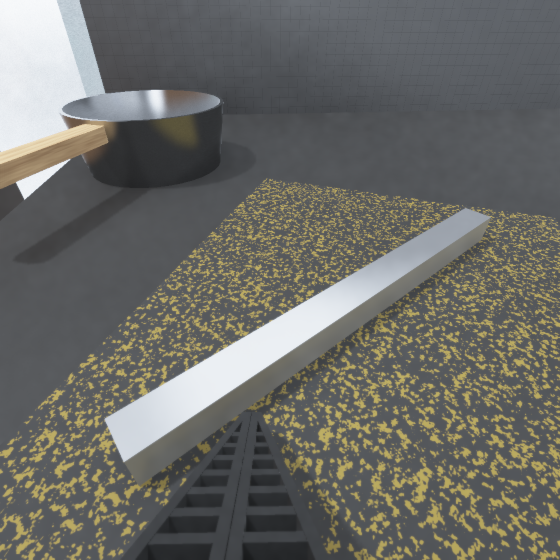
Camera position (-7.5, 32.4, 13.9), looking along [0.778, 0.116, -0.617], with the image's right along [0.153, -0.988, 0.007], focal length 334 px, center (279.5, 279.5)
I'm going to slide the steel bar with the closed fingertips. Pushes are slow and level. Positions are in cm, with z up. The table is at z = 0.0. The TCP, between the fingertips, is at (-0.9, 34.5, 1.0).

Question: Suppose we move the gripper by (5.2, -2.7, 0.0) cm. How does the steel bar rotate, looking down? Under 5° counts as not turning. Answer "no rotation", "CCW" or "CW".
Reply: no rotation
